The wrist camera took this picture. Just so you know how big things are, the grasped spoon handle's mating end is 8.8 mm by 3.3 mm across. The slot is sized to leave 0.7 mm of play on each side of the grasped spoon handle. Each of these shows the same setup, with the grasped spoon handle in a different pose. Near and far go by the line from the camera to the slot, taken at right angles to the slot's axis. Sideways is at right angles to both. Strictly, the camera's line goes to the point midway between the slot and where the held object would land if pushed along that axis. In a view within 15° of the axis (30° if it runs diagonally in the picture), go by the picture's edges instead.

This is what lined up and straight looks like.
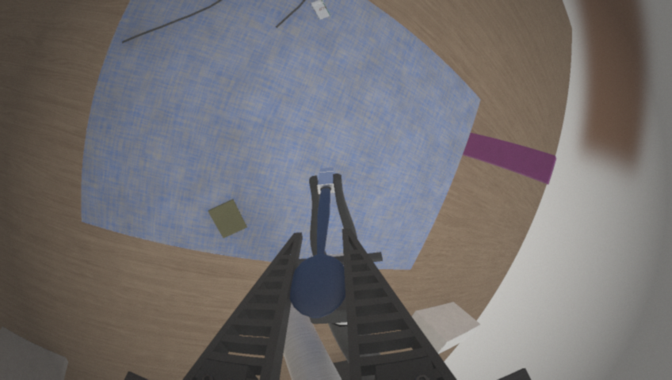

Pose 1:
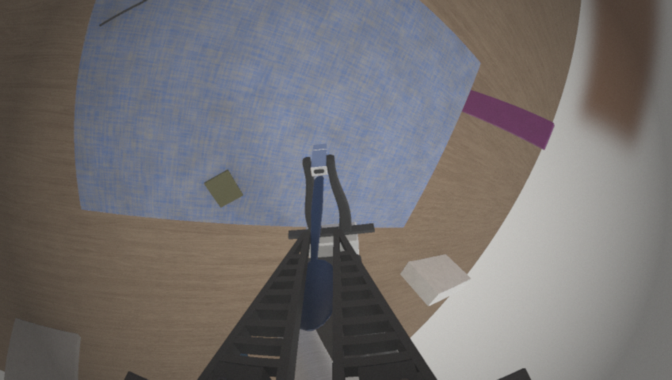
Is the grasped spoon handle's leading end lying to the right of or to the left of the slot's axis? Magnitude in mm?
right, 0.5 mm

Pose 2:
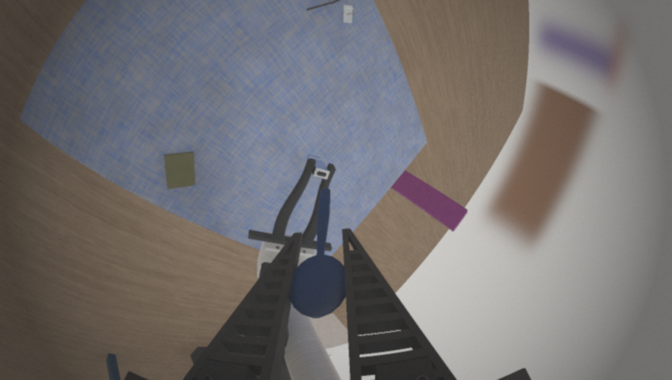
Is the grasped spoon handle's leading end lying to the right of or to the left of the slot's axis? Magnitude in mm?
left, 3.3 mm

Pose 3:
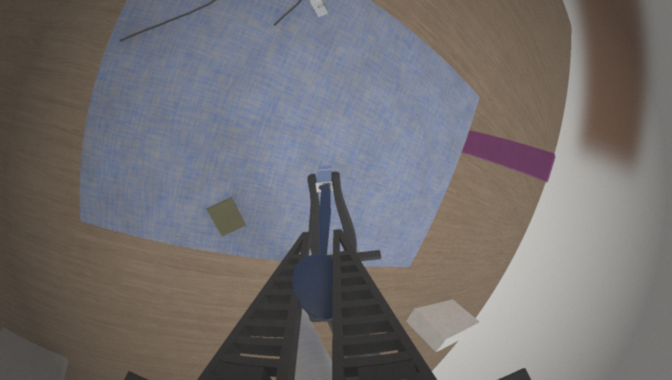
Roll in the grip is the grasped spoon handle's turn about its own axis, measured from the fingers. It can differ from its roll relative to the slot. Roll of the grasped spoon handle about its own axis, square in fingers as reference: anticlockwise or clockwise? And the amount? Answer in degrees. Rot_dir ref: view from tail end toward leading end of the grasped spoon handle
clockwise, 26.2°
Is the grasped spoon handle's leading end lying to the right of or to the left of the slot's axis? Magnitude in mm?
right, 1.8 mm

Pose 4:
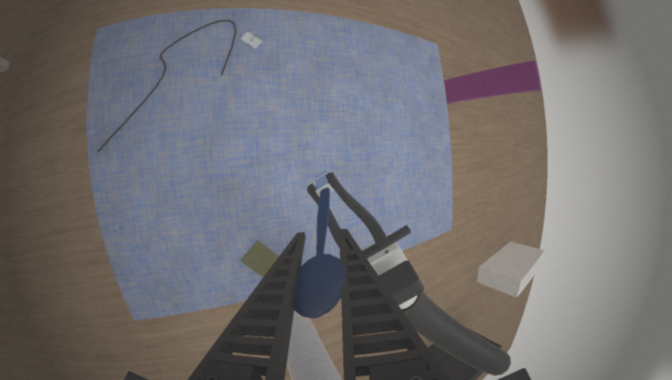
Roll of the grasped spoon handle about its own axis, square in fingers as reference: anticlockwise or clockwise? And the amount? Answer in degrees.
anticlockwise, 12.7°
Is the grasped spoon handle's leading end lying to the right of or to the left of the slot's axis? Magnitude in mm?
right, 0.9 mm

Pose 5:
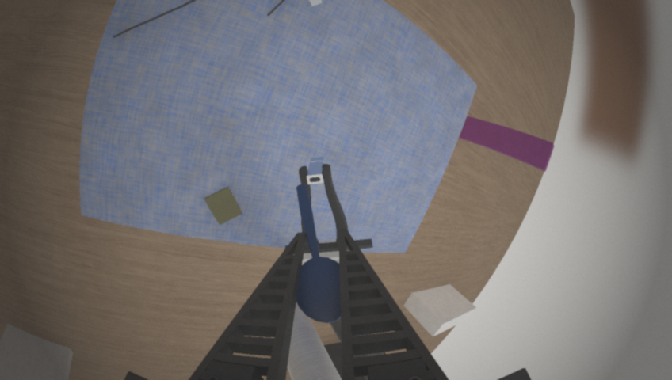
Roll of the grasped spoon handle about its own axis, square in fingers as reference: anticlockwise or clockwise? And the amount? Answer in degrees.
clockwise, 0.1°
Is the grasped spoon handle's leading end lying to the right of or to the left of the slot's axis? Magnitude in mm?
left, 11.0 mm

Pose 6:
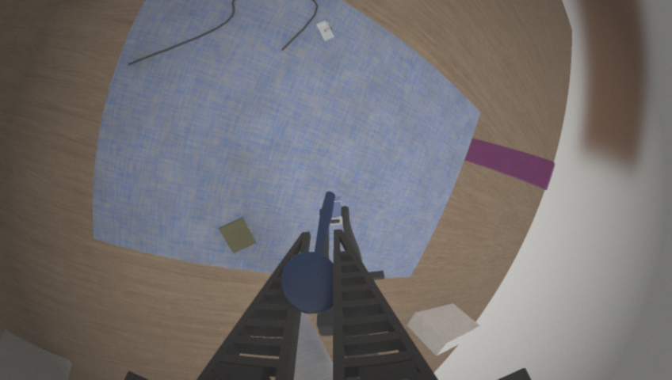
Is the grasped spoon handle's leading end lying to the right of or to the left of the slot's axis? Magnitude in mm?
left, 3.7 mm

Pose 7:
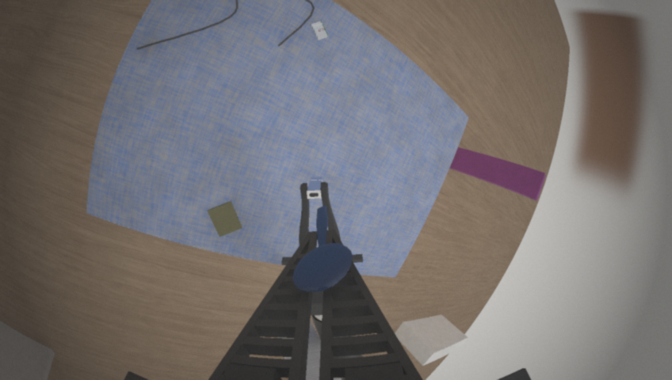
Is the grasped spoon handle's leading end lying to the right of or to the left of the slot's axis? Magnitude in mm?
right, 9.4 mm
